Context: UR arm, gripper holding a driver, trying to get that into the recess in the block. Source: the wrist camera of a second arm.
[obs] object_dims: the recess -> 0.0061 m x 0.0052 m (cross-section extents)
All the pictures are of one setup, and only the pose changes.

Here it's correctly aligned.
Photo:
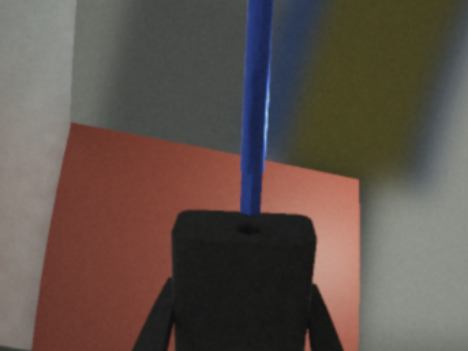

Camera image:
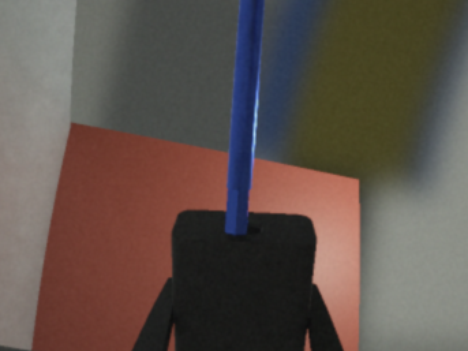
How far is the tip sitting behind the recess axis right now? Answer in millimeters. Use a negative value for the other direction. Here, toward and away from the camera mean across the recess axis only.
-5.7
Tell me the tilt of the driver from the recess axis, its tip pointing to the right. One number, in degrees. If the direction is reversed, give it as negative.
-1
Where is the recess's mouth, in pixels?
(249, 228)

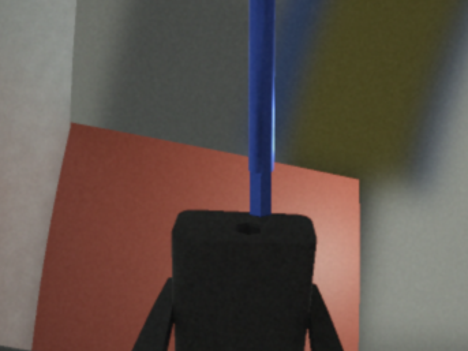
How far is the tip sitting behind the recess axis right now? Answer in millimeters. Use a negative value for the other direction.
-3.2
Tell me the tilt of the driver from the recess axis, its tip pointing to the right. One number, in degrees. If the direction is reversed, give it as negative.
3
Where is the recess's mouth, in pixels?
(249, 228)

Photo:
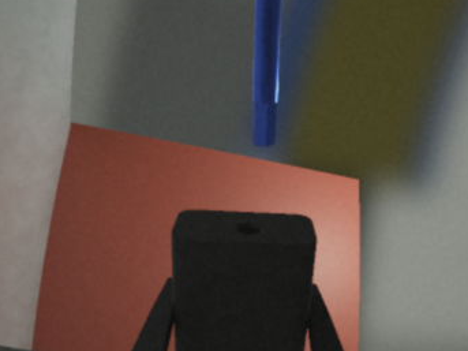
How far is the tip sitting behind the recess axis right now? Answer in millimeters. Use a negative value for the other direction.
2.7
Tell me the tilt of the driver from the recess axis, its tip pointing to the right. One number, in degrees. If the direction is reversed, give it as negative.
1
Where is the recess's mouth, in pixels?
(249, 228)

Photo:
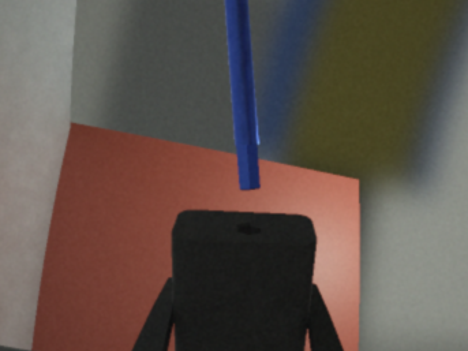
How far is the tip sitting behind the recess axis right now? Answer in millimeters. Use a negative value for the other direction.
0.0
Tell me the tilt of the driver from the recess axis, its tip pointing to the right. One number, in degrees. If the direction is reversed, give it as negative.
7
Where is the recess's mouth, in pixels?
(249, 228)

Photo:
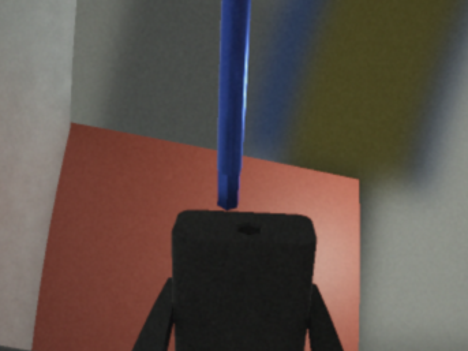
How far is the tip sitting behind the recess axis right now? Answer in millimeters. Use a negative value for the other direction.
0.4
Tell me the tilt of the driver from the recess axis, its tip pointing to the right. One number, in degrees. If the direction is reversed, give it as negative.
0
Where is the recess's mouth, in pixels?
(249, 228)

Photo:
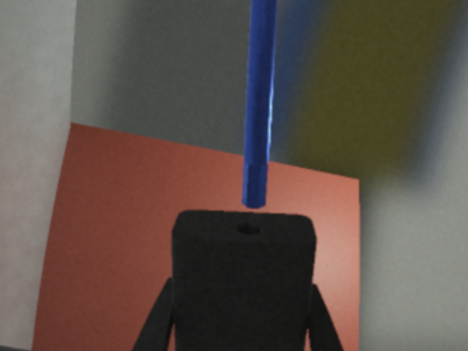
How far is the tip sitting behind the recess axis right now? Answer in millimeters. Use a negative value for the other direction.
-2.8
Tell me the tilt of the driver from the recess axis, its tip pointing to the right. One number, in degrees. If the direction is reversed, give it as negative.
0
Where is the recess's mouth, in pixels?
(249, 228)
